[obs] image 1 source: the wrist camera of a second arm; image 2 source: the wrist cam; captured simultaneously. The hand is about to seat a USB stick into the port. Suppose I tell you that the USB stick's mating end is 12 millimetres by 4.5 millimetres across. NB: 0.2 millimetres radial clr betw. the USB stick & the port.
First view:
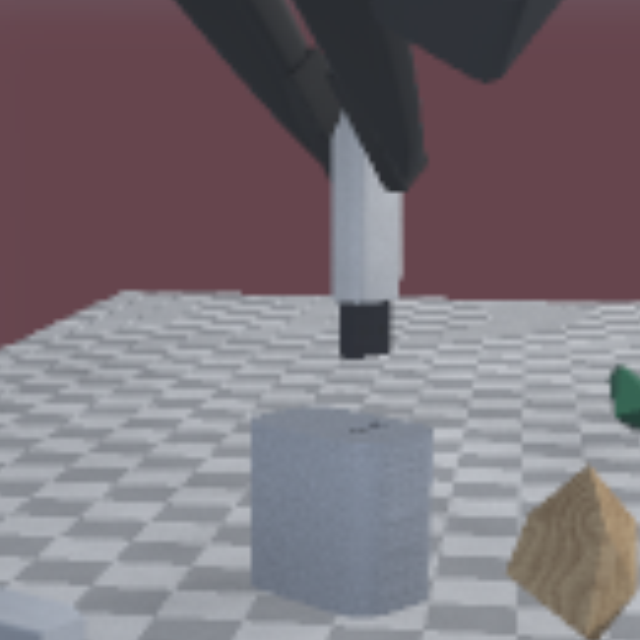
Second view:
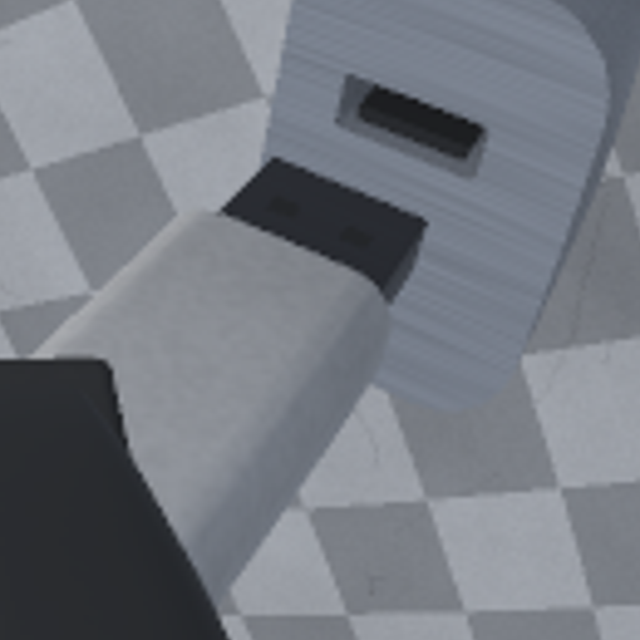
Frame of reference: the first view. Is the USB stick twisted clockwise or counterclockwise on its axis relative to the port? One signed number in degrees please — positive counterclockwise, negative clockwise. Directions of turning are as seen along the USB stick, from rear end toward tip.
0
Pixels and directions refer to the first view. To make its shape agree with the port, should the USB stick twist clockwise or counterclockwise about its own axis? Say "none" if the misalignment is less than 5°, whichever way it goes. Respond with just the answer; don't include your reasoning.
none
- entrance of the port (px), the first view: [363, 426]
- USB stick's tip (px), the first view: [364, 355]
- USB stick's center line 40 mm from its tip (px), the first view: [367, 165]
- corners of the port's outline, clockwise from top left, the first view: [335, 429], [374, 421], [390, 424], [352, 432]
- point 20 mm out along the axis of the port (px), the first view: [365, 335]
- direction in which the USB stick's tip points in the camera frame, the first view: [-0.01, 0.96, 0.27]
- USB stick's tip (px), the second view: [343, 212]
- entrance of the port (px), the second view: [410, 126]
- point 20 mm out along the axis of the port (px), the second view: [319, 241]
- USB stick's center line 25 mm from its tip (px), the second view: [179, 409]
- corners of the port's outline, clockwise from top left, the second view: [345, 72], [490, 128], [474, 182], [334, 125]
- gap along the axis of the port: 15.6 mm
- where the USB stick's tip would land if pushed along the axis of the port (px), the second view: [411, 126]
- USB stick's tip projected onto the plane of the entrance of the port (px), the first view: [363, 426]
